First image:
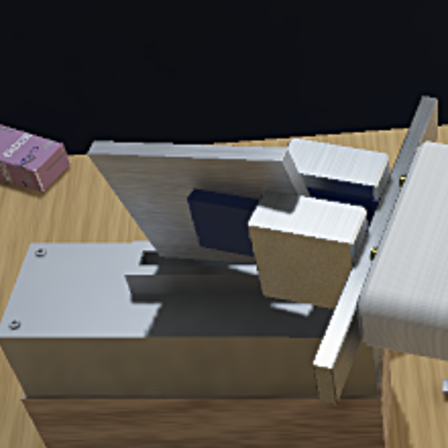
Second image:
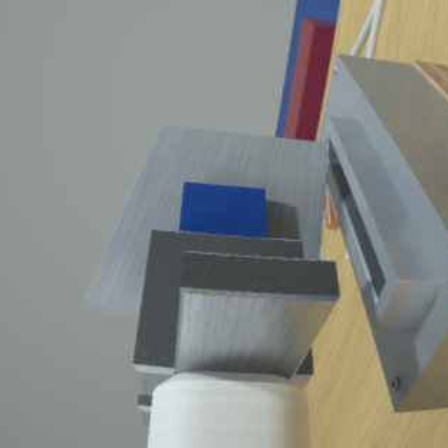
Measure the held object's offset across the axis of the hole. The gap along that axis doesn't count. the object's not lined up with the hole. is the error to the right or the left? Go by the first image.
to the right
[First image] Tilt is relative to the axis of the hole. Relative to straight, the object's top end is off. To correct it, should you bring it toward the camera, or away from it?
away
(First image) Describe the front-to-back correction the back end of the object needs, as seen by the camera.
Leaning away from the camera
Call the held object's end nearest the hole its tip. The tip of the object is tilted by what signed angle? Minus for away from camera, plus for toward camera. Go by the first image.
-3°
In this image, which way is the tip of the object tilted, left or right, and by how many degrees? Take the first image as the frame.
Right, 13 degrees
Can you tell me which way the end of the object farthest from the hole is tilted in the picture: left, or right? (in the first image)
Left
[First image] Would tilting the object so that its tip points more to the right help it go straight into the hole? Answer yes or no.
no
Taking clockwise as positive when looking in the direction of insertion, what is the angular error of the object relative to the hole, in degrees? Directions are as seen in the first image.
14°
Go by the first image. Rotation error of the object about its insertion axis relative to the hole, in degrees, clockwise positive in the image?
+14
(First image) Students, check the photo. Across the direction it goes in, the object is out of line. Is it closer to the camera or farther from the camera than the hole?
Closer
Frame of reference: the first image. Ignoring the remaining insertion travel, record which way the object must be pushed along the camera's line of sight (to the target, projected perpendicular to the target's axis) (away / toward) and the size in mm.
Away, 8 mm
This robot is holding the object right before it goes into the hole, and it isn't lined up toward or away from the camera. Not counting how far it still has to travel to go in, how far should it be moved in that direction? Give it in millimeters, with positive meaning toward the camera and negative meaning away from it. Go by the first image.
-8 mm
